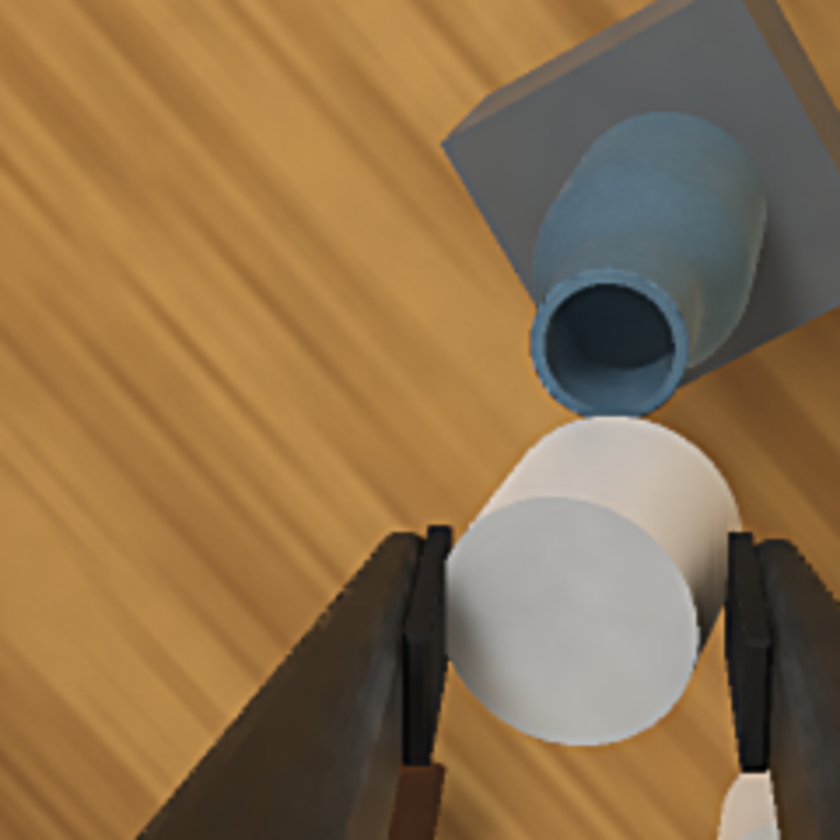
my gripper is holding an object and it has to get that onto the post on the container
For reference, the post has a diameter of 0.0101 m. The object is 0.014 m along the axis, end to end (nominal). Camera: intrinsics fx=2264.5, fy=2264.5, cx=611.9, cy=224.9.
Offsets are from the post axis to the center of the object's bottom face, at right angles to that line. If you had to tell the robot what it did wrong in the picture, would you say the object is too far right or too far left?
I'd say it's too far right.
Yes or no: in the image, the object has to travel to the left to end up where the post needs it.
Yes
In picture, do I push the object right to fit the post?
No
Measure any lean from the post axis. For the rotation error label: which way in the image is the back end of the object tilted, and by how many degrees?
Left, 6°
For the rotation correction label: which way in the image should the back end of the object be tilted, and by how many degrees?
Right, 6°
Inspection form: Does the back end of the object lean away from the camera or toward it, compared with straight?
The back end leans 4° away from the camera.
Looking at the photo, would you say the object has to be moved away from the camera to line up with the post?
No
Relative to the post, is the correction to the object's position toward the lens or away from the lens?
Toward the lens
